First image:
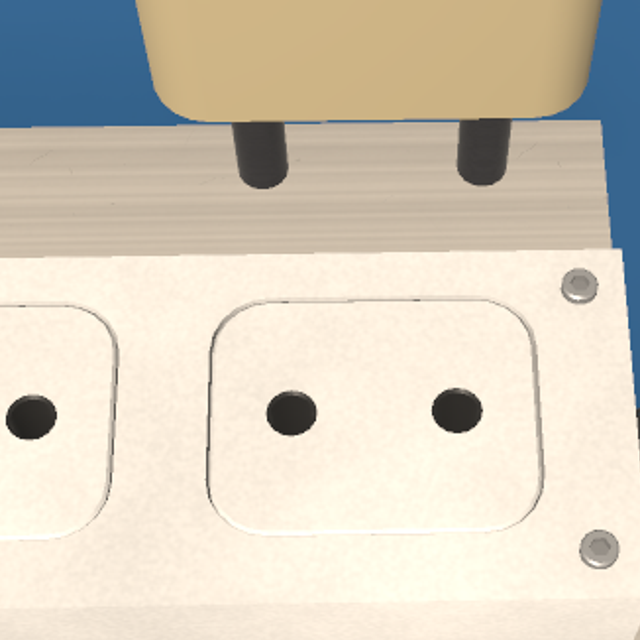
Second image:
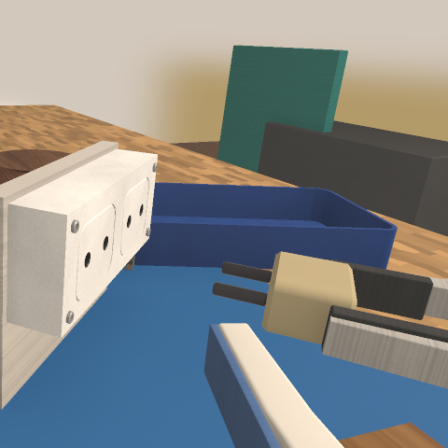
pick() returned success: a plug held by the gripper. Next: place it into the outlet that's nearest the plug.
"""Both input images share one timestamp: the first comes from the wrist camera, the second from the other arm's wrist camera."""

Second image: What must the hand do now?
It's lined up and straight, so slide it straight in.
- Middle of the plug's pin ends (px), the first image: (372, 170)
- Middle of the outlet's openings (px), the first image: (374, 411)
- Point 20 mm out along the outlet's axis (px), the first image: (372, 319)
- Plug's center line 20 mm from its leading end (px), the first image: (369, 5)
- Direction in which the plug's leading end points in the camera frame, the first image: [-0.01, 0.38, 0.93]
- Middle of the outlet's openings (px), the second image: (97, 251)
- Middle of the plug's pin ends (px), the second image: (218, 277)
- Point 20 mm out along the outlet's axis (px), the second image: (148, 262)
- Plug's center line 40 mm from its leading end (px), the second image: (347, 305)
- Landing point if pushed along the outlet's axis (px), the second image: (96, 251)
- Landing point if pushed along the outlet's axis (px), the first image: (377, 412)
